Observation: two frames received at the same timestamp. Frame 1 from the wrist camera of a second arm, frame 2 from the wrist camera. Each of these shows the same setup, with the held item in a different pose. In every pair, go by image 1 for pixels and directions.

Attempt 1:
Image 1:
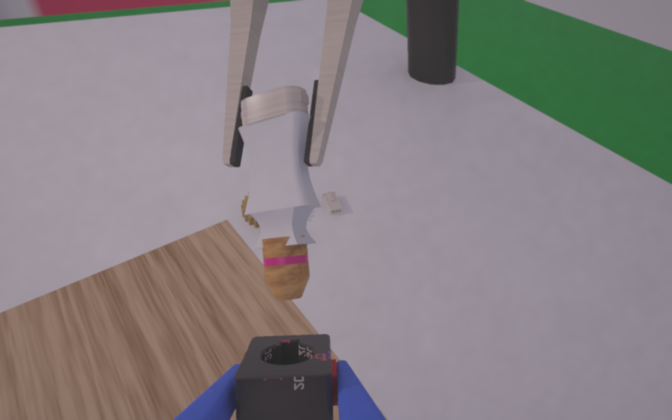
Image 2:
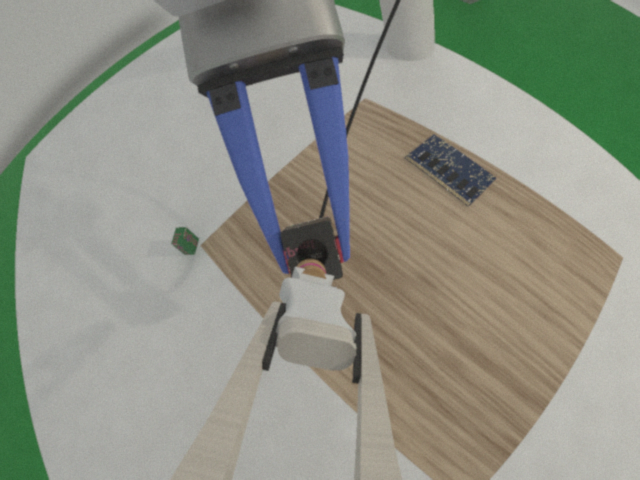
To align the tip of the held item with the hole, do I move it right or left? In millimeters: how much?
Left, 1.2 mm

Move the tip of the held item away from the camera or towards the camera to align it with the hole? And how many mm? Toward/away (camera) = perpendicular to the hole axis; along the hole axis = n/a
Towards, 3.1 mm
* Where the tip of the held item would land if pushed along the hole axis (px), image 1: (290, 349)

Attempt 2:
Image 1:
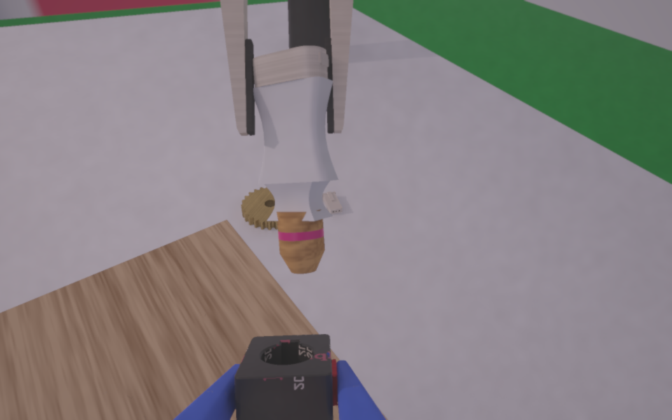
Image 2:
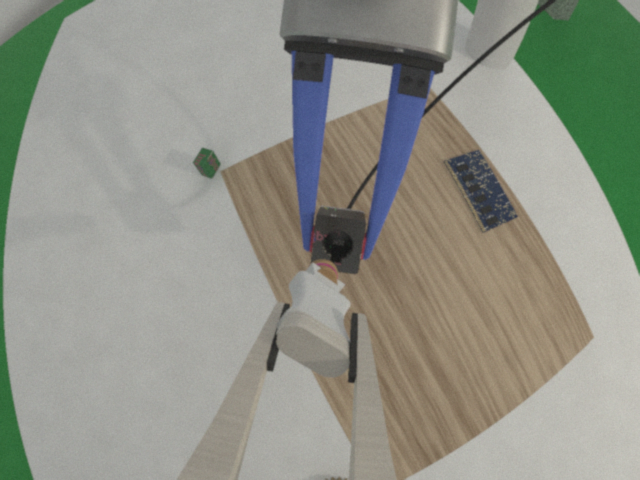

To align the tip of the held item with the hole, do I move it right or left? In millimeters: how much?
Left, 6.7 mm

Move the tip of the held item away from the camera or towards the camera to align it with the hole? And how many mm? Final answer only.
Towards, 2.8 mm
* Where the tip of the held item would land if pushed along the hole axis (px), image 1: (306, 348)

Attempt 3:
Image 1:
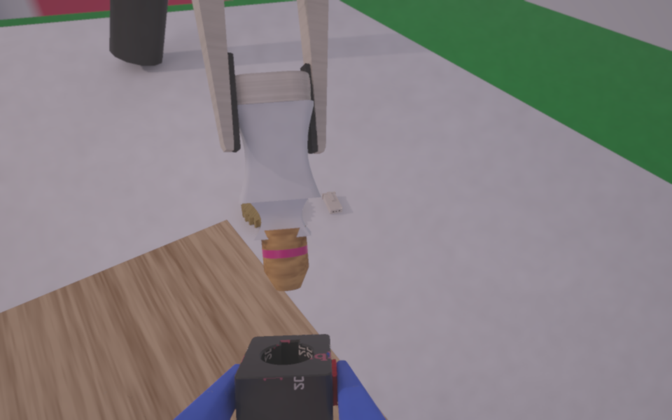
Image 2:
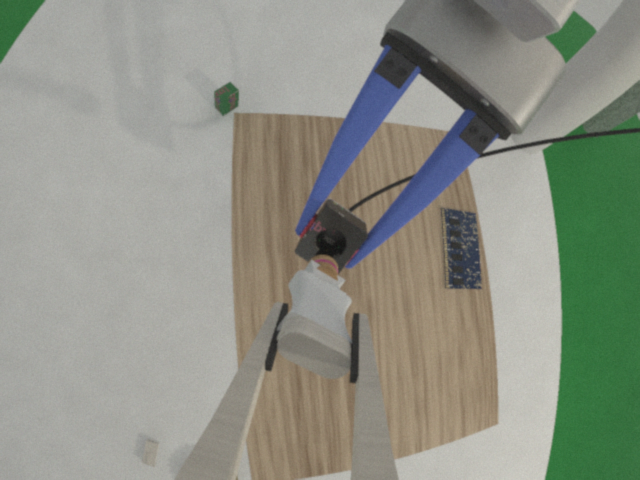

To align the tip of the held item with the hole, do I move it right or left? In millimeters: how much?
Left, 1.1 mm

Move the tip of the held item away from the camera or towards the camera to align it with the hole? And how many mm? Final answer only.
Towards, 3.8 mm
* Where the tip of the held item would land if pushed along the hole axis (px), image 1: (290, 348)

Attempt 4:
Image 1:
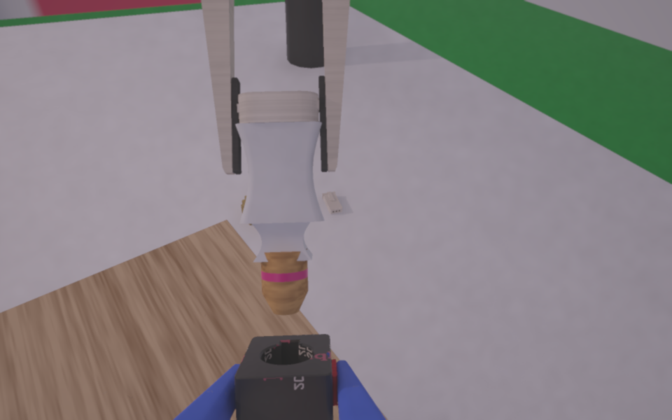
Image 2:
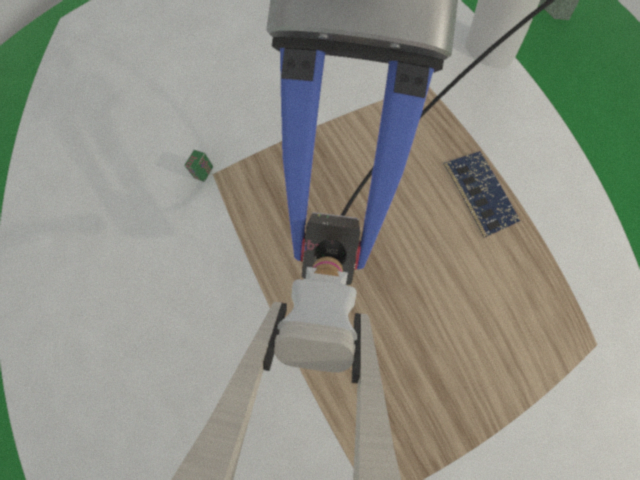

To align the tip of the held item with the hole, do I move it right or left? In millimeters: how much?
0.0 mm

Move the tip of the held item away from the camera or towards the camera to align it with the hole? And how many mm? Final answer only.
0.0 mm
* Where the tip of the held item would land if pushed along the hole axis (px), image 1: (287, 352)

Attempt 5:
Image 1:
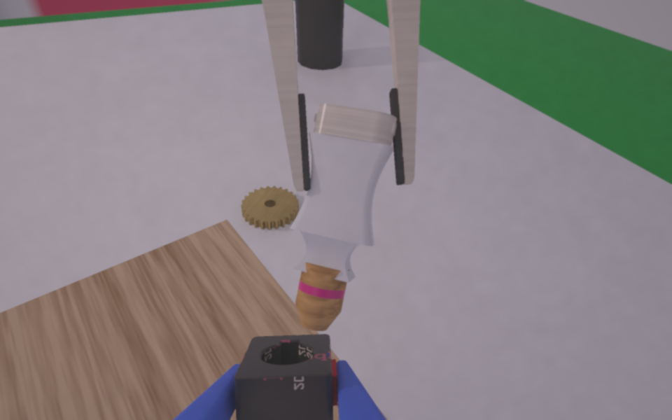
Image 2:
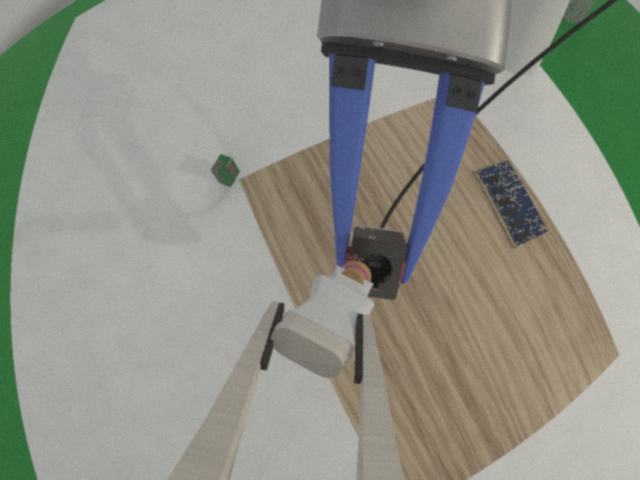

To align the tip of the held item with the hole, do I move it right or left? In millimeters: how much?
Left, 9.6 mm

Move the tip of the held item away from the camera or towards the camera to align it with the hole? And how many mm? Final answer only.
Away, 3.7 mm
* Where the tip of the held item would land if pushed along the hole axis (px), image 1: (315, 355)
